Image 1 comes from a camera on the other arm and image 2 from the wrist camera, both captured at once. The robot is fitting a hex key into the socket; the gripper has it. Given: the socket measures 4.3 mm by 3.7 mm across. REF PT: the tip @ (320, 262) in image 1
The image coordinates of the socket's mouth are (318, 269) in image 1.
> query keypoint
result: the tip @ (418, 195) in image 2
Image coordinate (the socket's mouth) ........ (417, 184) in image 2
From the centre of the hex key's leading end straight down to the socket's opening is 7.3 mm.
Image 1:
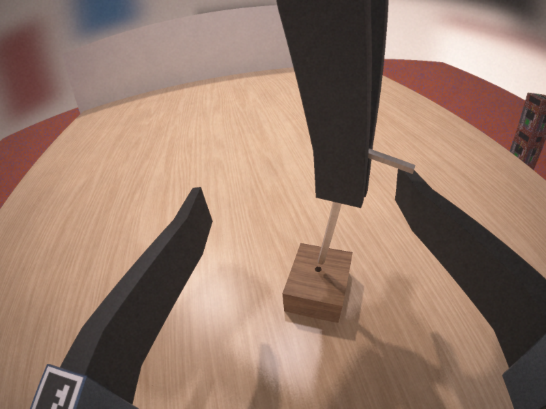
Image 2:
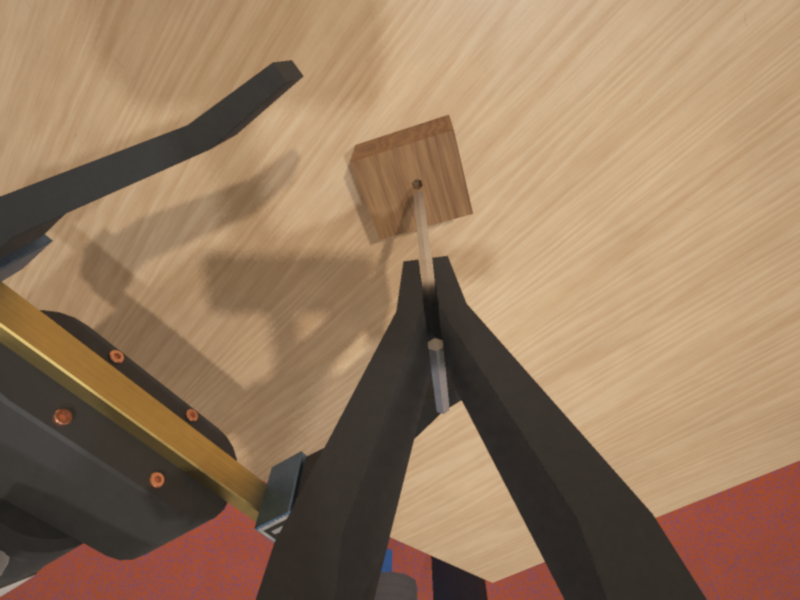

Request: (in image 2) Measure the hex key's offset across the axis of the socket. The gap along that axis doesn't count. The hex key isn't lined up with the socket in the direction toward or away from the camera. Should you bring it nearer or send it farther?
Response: Nearer

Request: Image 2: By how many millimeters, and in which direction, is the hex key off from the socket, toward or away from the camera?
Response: 1.2 mm away from the camera

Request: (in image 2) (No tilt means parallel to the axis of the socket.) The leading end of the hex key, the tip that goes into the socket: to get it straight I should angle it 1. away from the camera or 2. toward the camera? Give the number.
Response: 1

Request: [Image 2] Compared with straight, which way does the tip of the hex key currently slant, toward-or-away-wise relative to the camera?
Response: Toward the camera

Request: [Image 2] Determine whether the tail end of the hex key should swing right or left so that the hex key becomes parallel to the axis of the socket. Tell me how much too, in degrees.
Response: left, 1°
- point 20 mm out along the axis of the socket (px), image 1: (319, 246)
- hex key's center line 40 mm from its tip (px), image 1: (335, 209)
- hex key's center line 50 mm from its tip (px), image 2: (428, 288)
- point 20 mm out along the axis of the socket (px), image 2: (418, 207)
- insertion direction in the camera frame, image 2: [0.02, -0.60, 0.80]
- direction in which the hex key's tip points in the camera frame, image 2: [-0.02, -0.69, 0.72]
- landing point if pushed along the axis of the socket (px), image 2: (417, 187)
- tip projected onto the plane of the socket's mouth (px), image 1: (320, 269)
